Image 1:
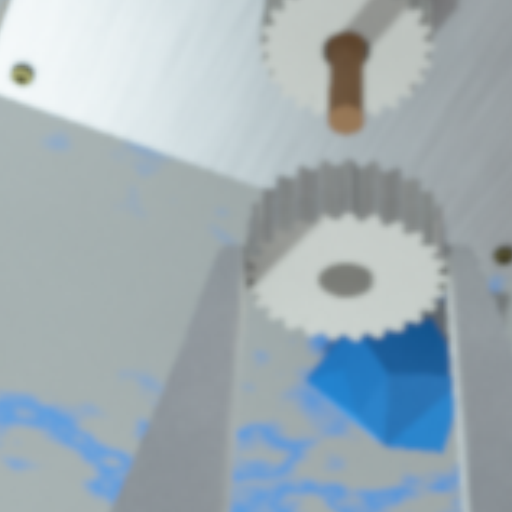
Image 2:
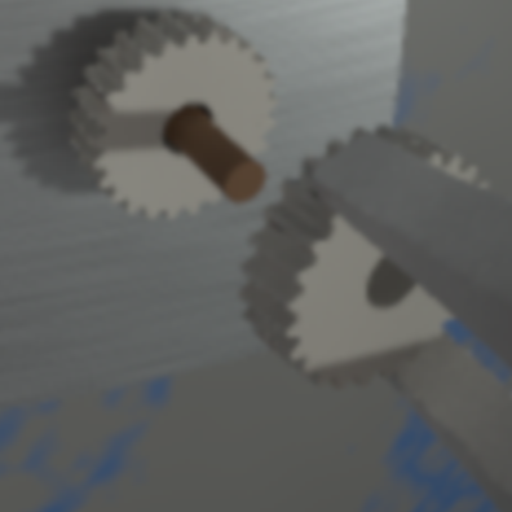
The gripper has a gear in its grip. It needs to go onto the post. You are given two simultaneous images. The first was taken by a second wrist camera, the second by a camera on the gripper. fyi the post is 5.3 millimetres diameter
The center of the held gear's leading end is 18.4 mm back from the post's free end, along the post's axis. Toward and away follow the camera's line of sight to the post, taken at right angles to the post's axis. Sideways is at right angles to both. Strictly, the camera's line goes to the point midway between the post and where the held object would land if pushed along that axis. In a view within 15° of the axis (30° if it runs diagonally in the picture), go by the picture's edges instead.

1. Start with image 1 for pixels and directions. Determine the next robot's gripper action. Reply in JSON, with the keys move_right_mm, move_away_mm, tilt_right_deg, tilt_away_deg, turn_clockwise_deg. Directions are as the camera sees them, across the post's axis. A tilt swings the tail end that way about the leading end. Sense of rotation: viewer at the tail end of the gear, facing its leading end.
{"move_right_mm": -0.1, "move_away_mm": -2.6, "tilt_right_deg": 0, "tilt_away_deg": -5, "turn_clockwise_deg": 0}
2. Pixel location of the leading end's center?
(346, 226)
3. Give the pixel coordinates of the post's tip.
(346, 120)
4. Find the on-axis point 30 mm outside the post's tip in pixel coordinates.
(346, 277)
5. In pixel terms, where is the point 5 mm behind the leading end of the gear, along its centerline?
(346, 256)
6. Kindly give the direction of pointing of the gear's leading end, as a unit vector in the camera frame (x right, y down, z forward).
[0.01, -0.79, 0.61]
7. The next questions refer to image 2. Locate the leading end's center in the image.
(344, 240)
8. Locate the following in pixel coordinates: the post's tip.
(245, 182)
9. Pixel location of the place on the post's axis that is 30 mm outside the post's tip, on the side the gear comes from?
(381, 309)
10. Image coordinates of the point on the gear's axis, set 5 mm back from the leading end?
(372, 259)
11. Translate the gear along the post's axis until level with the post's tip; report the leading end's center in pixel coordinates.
(264, 169)
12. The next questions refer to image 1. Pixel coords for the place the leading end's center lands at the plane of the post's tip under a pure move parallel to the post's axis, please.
(346, 135)
